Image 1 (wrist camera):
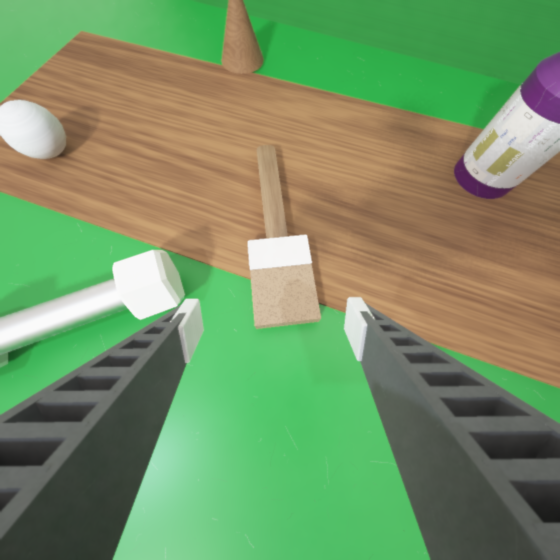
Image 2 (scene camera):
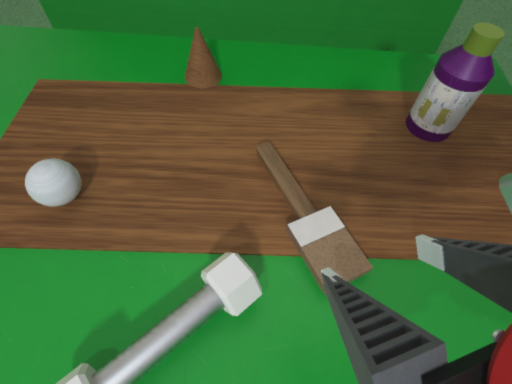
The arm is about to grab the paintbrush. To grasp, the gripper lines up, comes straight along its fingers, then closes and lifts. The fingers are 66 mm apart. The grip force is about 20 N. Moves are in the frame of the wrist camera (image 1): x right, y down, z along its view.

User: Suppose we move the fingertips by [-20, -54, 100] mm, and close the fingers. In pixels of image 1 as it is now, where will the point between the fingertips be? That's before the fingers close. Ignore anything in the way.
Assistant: [252, 235]

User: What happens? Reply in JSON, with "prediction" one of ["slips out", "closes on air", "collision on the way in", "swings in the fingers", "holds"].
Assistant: {"prediction": "collision on the way in"}

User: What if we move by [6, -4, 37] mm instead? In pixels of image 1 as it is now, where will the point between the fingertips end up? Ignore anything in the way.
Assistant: [285, 298]
